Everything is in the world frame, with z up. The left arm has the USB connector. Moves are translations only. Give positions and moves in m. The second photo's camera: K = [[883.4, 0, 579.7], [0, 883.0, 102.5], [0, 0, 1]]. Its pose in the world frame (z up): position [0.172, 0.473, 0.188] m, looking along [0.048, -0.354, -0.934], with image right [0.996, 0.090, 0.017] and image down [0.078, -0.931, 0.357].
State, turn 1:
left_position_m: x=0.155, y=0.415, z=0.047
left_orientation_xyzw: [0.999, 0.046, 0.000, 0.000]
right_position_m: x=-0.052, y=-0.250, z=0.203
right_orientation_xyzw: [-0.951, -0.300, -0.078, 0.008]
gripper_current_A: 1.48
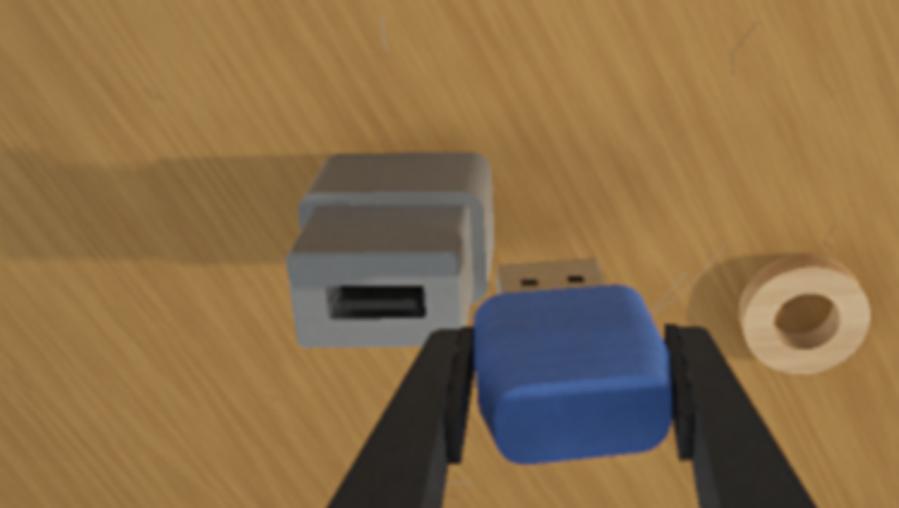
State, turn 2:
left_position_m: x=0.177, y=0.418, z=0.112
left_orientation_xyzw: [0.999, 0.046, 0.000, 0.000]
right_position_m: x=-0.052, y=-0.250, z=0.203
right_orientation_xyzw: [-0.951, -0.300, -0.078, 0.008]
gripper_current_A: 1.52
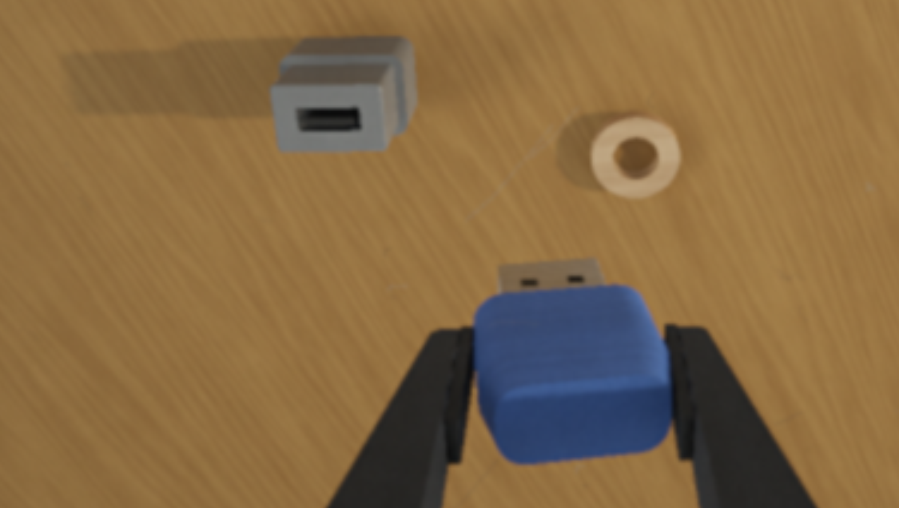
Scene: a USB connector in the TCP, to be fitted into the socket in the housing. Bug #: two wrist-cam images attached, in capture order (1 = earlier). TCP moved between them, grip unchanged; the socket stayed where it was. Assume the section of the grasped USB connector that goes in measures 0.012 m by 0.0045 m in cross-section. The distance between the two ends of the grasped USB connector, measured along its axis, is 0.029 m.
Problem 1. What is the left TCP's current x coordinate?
0.177 m
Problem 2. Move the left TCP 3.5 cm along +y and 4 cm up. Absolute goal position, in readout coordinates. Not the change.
x=0.177, y=0.453, z=0.152
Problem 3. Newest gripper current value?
1.52 A
